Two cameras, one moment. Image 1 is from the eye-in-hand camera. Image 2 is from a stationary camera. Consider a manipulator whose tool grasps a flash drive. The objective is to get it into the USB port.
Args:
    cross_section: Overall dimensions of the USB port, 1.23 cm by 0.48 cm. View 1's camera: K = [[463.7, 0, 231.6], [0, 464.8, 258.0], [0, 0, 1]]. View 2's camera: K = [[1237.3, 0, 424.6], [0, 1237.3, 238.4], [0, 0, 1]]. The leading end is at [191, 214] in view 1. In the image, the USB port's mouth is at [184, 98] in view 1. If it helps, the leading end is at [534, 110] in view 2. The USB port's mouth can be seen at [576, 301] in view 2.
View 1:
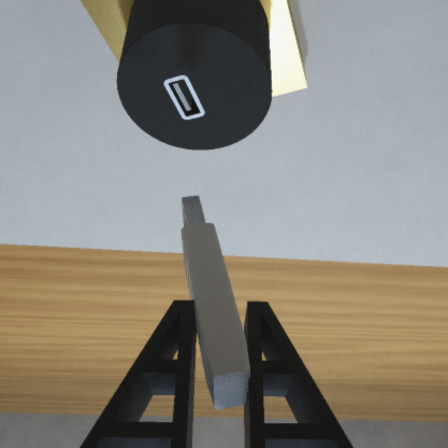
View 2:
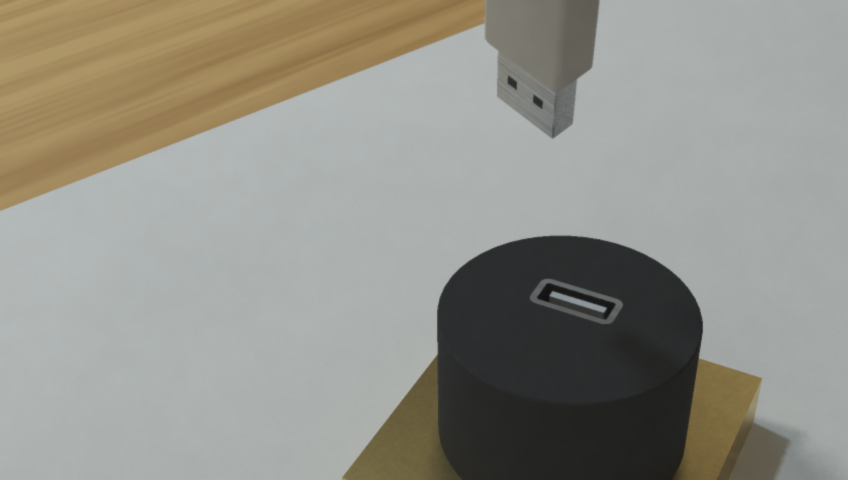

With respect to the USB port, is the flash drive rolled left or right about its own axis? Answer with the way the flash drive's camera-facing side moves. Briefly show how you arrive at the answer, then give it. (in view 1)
Across its leading end, its midline runs from [182, 215] to [200, 212]
Matched to the USB port, that would run from [183, 217] to [199, 210]
So it's rolled about 20° right
Final answer: Right

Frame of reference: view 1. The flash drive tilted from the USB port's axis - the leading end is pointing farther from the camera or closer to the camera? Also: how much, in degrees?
Farther, 14°

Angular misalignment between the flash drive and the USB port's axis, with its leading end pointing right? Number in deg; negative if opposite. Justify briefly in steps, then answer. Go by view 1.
Leading end at [191, 214]
50 mm back along its center line: [231, 390]
If it were straight, that would be at [177, 415]
The difference has a component of 48.6 px right
At about 5.2 px/mm, that's 48.6 / 5.2 = 9.3 mm
Its back end leans asin(9.3 / 50) = 11° that way, so its leading end points left
Final answer: -11

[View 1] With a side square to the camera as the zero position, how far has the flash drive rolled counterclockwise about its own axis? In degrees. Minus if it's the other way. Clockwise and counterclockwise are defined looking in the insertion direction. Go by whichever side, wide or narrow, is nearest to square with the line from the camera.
-7

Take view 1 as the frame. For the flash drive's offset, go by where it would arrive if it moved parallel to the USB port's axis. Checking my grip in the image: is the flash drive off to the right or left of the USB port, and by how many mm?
Right, 4.2 mm

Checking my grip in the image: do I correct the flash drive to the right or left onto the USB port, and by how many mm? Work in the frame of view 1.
Left, 4.2 mm

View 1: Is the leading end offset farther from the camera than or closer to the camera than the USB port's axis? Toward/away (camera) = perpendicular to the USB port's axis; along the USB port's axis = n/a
Farther

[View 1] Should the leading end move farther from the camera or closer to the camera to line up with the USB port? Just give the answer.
Closer
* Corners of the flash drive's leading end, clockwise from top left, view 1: [180, 196], [198, 194], [200, 230], [184, 232]
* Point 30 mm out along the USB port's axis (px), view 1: [177, 181]
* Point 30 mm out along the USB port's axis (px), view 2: [587, 145]
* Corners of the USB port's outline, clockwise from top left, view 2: [547, 282], [616, 303], [606, 320], [535, 298]
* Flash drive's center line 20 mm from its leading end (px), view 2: [540, 12]
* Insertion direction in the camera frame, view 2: [0.01, 0.81, 0.59]
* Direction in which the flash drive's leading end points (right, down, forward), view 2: [0.03, 0.59, 0.81]
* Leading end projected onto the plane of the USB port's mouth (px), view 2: [526, 287]
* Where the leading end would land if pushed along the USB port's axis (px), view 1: [197, 121]

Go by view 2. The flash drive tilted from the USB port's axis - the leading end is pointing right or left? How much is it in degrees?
Left, 1°
